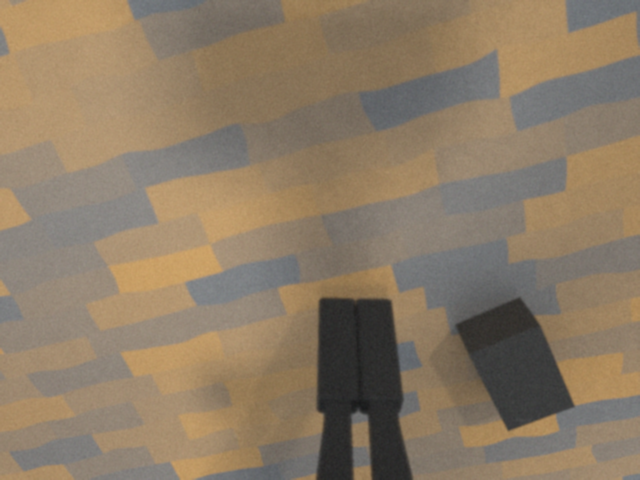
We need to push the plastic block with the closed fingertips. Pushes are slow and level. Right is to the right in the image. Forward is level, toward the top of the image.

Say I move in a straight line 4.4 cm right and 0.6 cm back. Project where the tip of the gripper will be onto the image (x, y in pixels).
[510, 324]

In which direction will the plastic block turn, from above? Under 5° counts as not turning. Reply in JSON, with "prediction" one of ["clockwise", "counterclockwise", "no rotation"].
{"prediction": "clockwise"}

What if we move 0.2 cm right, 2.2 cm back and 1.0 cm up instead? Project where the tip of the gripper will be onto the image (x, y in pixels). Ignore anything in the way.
[362, 395]
